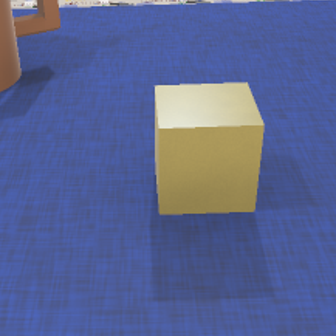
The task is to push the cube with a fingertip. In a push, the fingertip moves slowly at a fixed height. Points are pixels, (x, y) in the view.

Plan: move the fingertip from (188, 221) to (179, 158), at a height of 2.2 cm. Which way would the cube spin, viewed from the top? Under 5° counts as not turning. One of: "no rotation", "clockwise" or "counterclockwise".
clockwise
